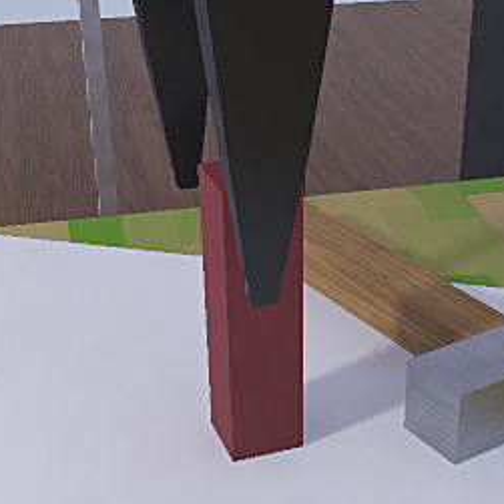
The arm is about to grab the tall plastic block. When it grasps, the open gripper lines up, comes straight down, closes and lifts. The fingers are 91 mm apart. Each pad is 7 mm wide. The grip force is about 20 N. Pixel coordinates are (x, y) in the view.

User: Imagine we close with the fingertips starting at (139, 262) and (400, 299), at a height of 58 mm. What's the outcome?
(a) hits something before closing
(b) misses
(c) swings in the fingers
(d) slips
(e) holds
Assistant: e
